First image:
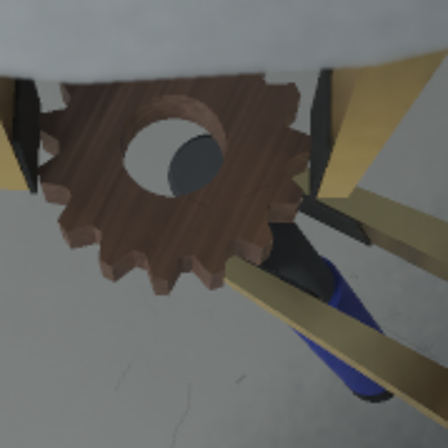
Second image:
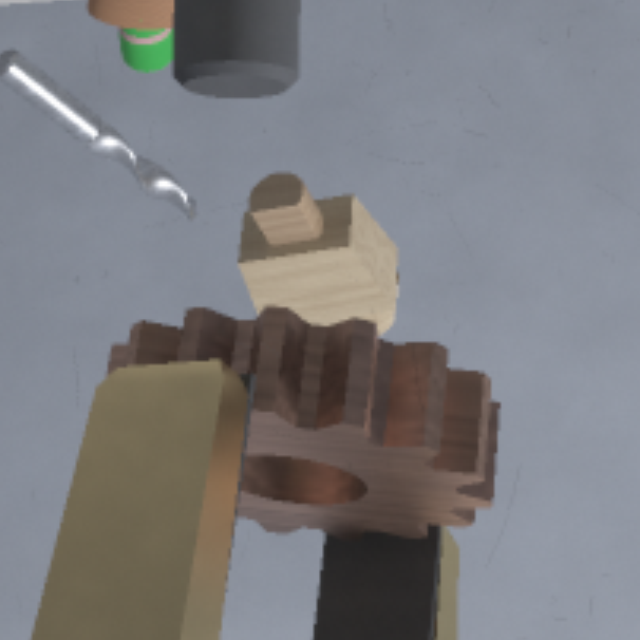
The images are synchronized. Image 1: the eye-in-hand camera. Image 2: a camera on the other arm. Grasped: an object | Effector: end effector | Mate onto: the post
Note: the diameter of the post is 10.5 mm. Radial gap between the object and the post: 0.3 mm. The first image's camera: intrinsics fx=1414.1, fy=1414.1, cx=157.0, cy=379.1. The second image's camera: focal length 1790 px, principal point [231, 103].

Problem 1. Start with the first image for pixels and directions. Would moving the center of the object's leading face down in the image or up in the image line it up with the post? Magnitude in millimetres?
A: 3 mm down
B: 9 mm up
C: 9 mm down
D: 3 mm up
B
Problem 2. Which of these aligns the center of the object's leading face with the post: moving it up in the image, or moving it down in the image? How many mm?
Up, 9 mm
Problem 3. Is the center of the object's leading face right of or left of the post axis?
Right
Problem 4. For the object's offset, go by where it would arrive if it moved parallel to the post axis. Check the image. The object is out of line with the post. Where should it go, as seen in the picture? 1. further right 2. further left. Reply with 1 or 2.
2
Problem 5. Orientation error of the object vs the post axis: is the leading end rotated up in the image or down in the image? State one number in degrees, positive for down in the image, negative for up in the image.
-3
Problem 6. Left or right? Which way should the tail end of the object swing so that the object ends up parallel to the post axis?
Left
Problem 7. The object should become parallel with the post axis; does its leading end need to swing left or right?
Right
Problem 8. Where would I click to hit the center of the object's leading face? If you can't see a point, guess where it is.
[173, 167]
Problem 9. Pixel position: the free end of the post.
[204, 169]
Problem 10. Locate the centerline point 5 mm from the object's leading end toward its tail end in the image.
[173, 152]
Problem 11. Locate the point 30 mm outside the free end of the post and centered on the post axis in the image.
[125, 75]
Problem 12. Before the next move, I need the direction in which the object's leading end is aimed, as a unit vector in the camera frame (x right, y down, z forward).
[0.02, 0.16, 0.99]
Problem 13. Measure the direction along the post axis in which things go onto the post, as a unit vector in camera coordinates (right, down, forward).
[0.32, 0.20, 0.93]
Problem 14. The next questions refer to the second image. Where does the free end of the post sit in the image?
[235, 87]
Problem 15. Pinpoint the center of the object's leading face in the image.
[303, 383]
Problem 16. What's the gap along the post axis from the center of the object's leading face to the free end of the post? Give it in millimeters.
24 mm
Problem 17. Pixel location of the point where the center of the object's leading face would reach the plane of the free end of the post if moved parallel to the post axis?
[305, 64]
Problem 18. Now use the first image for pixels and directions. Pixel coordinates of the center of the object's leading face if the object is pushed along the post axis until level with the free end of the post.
[233, 233]
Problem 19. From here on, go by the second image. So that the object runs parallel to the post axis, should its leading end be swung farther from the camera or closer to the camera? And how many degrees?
Closer, 16 deg
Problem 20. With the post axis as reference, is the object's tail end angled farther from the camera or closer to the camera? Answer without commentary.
Closer
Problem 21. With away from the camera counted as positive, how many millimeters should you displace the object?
8 mm
